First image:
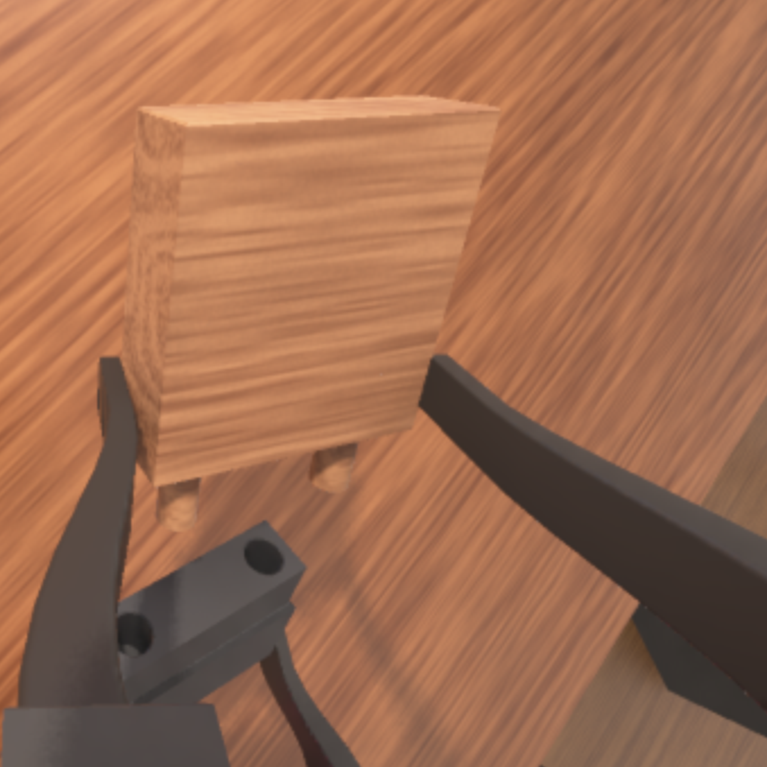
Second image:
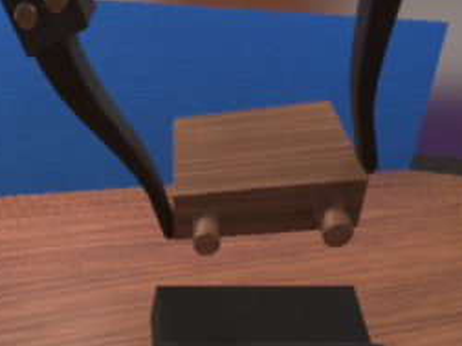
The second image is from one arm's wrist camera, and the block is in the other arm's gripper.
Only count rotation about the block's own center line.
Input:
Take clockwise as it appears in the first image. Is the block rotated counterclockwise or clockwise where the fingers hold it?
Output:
Counterclockwise
